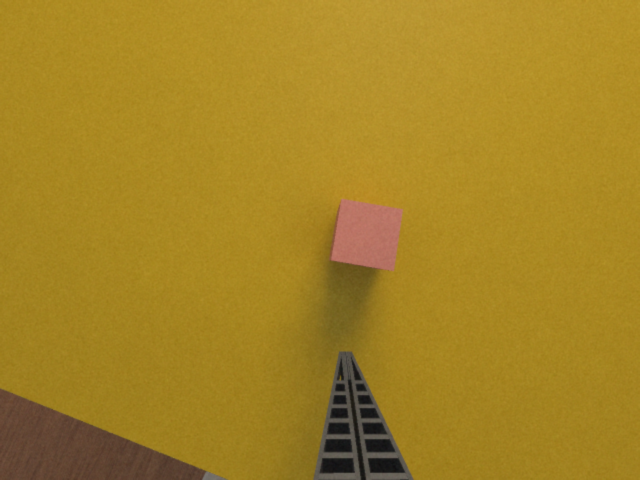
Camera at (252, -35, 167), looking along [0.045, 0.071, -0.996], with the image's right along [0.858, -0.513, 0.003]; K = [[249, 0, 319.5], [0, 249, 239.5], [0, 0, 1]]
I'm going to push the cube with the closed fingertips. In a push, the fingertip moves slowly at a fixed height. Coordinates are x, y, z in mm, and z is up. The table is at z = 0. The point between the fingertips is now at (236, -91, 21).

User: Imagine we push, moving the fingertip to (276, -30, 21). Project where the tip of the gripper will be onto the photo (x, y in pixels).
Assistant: (349, 232)

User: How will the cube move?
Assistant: It slides, and turns clockwise by about 30° (seen from above).

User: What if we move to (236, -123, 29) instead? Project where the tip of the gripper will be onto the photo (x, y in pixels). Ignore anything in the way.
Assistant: (377, 420)
